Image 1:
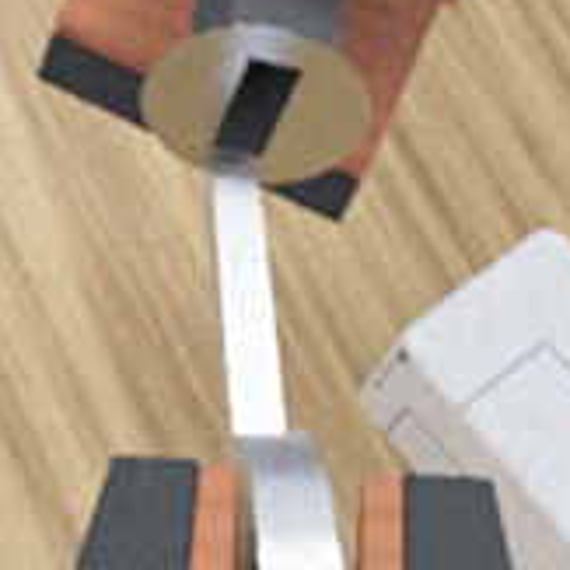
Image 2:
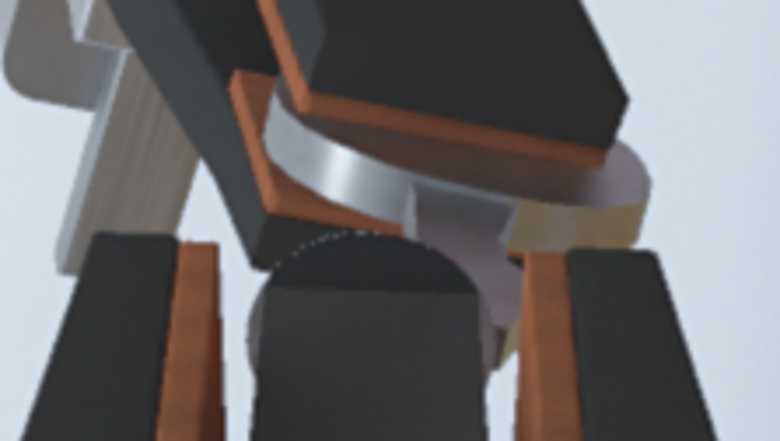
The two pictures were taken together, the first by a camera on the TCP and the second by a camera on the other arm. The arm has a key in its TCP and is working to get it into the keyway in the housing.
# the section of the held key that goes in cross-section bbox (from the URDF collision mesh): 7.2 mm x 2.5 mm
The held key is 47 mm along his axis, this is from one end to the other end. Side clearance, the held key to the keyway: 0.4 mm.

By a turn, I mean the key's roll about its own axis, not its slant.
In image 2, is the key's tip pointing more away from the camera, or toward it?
Toward
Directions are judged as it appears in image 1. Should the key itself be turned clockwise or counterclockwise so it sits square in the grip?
Counterclockwise
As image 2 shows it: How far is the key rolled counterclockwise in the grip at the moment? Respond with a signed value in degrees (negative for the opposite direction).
4
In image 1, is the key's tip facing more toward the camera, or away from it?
Away
